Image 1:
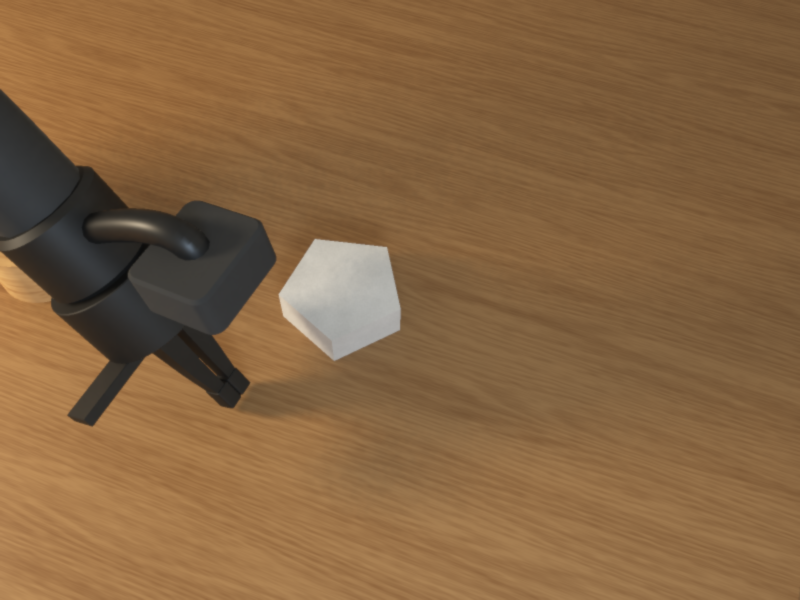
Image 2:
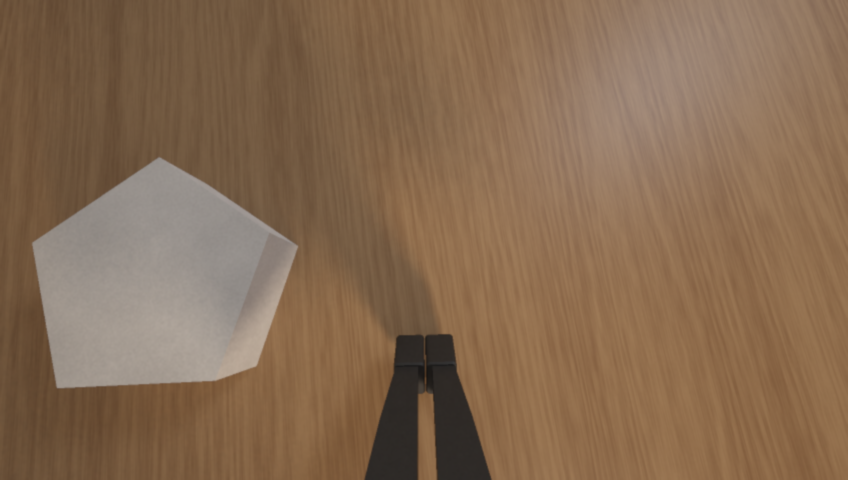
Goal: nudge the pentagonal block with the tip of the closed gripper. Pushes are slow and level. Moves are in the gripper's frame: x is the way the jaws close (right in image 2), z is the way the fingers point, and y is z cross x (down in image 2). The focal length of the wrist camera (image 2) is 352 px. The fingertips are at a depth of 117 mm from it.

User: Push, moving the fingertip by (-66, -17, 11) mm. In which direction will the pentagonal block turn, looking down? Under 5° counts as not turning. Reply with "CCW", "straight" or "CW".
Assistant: straight
